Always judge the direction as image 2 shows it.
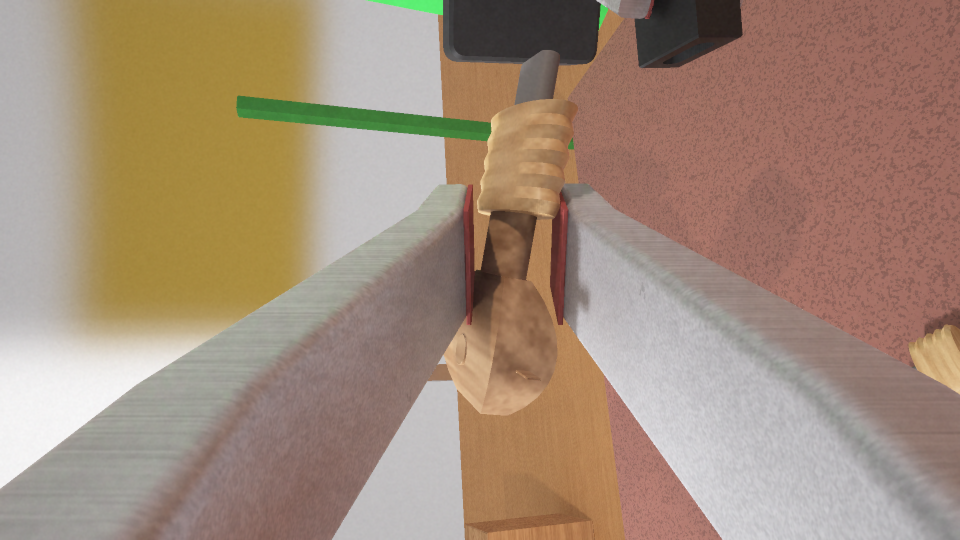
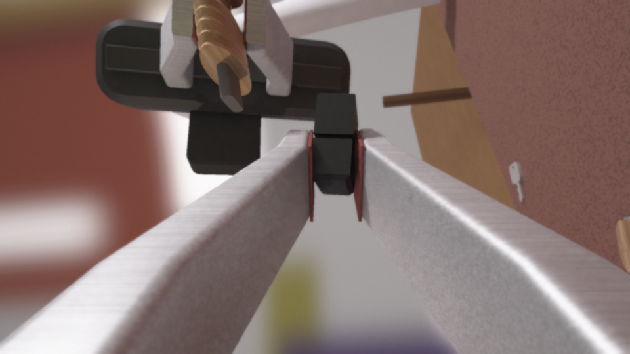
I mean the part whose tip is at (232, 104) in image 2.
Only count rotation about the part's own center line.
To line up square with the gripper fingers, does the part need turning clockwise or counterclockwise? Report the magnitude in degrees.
Clockwise, 20°
